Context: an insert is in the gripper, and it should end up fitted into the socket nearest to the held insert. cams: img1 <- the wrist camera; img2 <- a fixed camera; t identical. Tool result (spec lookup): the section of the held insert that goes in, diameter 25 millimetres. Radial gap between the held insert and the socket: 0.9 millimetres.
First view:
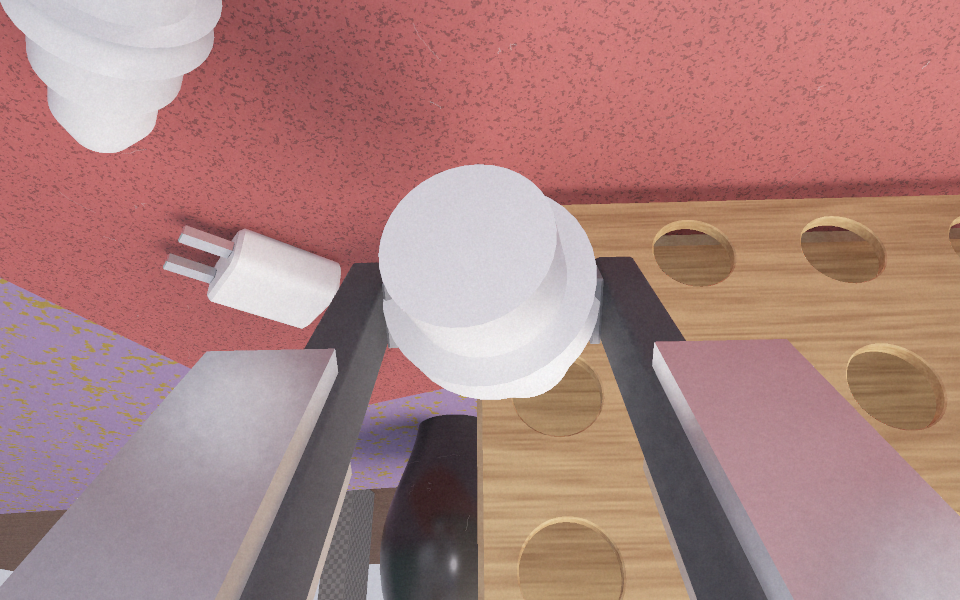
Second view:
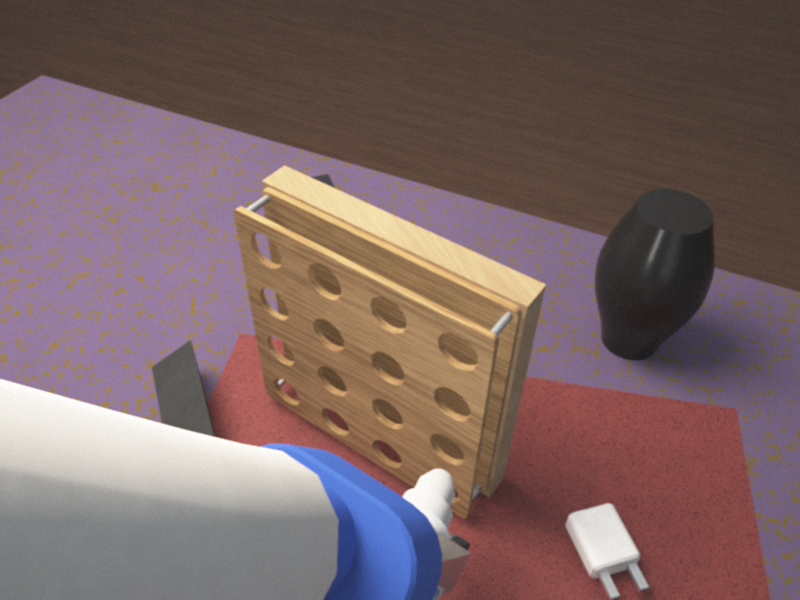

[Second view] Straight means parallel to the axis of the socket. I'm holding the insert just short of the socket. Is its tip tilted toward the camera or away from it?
Away from the camera.

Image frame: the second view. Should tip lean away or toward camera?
toward

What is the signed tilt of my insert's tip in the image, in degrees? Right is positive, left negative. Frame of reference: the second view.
-9.2°

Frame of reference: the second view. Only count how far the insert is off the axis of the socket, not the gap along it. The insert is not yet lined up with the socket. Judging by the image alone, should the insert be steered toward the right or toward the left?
Toward the left
